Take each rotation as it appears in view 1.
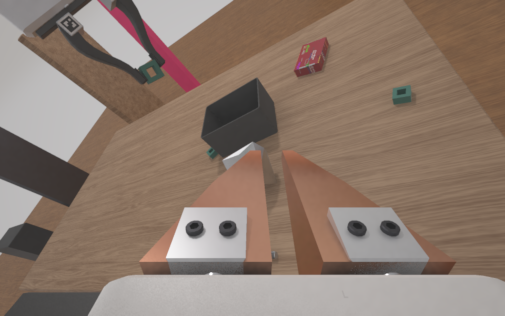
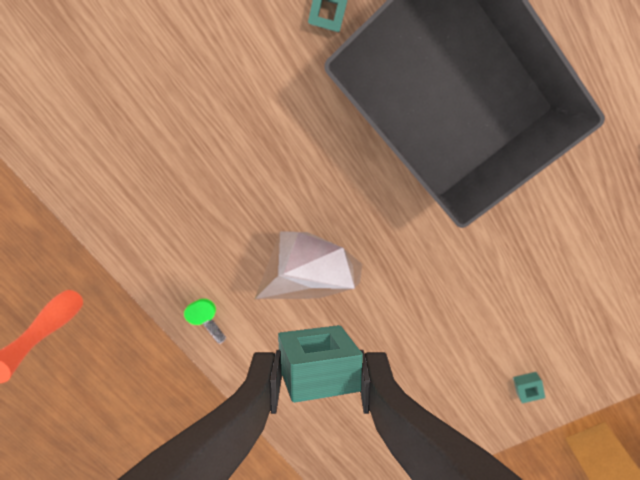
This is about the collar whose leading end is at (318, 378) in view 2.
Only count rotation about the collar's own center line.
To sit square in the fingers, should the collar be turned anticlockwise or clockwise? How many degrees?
Anticlockwise, 15.4 degrees
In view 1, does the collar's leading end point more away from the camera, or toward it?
Toward
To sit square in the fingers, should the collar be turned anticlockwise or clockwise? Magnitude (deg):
Anticlockwise, 15.4 degrees
